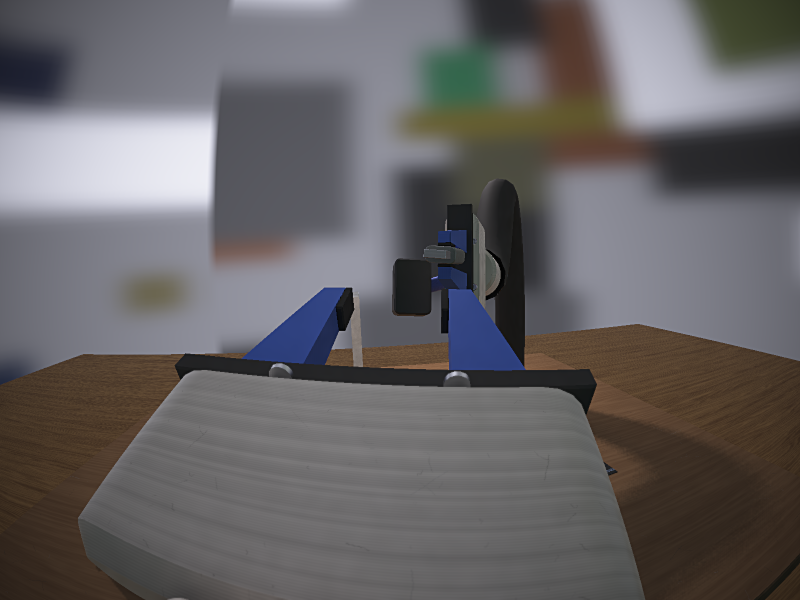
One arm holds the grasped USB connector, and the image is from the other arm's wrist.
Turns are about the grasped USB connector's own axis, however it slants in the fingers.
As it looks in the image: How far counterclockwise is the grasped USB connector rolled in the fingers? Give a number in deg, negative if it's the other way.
-6

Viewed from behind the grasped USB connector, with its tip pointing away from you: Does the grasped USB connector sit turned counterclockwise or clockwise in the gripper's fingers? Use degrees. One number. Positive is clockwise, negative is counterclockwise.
-6

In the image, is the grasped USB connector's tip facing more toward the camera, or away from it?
Toward
